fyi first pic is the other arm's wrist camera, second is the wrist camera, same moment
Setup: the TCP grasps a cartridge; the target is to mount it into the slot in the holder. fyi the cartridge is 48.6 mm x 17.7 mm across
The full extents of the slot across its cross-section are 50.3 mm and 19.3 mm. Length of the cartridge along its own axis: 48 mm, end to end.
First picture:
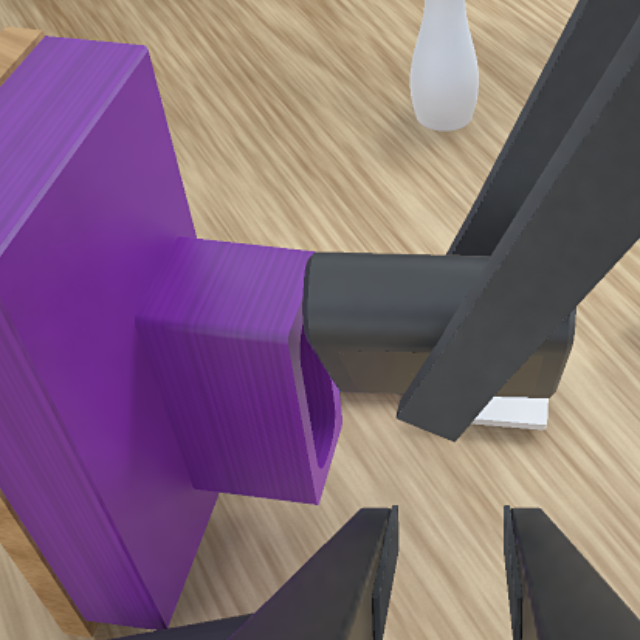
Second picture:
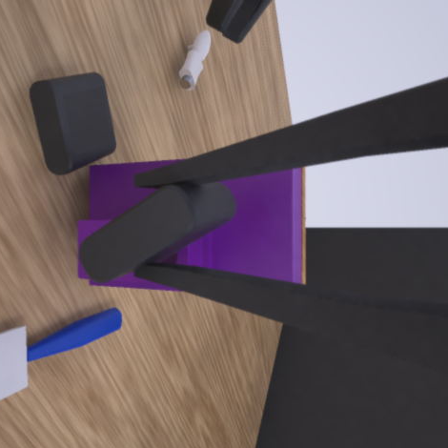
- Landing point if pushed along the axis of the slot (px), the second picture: (192, 223)
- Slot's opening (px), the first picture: (319, 387)
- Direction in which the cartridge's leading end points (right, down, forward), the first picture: [-1.00, -0.03, 0.02]
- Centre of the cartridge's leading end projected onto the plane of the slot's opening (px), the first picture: (287, 324)

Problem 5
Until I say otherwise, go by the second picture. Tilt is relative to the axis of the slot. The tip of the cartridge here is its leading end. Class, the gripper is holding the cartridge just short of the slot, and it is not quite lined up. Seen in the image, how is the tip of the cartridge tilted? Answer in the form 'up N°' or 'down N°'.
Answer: up 6°

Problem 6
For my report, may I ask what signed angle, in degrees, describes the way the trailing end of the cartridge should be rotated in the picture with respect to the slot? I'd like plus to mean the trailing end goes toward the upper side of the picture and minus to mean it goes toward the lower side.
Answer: +6°
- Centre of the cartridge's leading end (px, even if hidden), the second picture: (185, 223)

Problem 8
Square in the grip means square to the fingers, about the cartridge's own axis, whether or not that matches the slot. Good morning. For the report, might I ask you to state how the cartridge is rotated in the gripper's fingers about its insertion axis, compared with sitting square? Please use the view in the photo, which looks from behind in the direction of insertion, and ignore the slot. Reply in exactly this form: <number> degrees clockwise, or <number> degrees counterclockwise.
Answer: 29 degrees counterclockwise

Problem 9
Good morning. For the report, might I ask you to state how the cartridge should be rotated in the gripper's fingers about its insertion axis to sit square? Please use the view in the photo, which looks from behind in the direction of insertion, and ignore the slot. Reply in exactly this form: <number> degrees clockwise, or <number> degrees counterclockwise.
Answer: 29 degrees clockwise

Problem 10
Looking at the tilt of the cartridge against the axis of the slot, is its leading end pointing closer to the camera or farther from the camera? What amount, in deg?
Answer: Farther, 1°

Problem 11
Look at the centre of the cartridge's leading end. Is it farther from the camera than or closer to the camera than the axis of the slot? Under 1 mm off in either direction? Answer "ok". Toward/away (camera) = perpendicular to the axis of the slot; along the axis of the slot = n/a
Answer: Closer

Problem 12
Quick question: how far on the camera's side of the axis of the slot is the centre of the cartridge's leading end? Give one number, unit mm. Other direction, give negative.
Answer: 33
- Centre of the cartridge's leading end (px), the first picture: (325, 328)
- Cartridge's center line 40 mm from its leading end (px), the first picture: (522, 334)
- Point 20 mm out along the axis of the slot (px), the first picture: (401, 397)

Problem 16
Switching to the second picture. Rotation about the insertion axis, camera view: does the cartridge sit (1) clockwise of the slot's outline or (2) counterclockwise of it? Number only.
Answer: 2

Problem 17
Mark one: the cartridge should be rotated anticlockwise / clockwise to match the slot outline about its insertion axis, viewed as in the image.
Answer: clockwise
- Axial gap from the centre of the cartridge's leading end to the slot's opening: 8 mm
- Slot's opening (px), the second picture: (129, 250)
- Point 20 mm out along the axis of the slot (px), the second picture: (106, 252)

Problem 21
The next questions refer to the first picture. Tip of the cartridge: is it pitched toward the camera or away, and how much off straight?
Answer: Toward, 3°

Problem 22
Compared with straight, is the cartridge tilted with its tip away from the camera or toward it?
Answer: It's tilted with its tip toward the camera.

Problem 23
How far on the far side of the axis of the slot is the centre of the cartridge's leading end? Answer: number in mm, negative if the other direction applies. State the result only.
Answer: -33

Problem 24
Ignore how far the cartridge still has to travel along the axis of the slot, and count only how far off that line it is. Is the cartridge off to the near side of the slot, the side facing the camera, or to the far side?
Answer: near
